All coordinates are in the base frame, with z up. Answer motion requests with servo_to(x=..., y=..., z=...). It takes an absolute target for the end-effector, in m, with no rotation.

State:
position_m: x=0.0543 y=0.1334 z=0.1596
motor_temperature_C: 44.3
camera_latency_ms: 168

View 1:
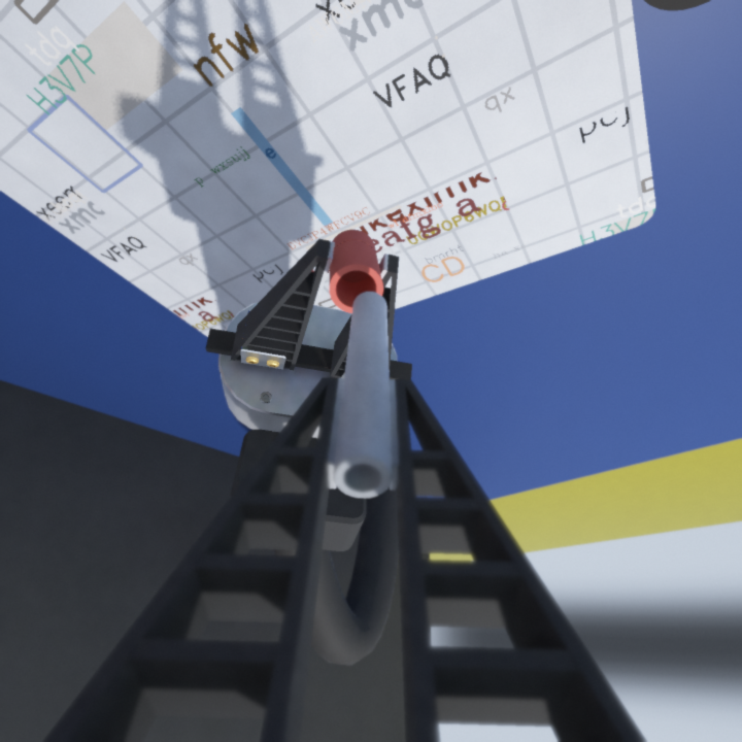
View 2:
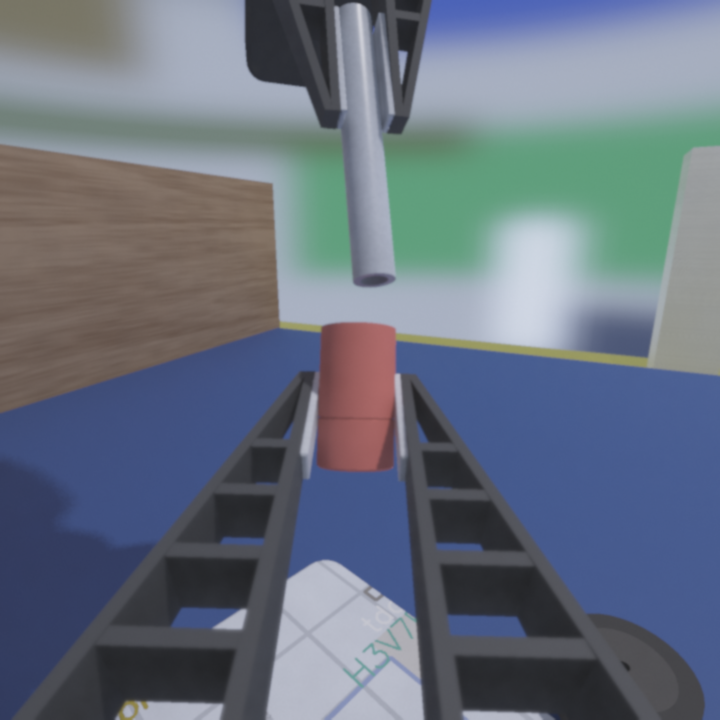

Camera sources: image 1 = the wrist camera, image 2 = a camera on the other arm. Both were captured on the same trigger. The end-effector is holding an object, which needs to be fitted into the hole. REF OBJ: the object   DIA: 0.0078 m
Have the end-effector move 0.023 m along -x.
servo_to(x=0.0313, y=0.1334, z=0.1596)
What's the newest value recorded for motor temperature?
44.3 C
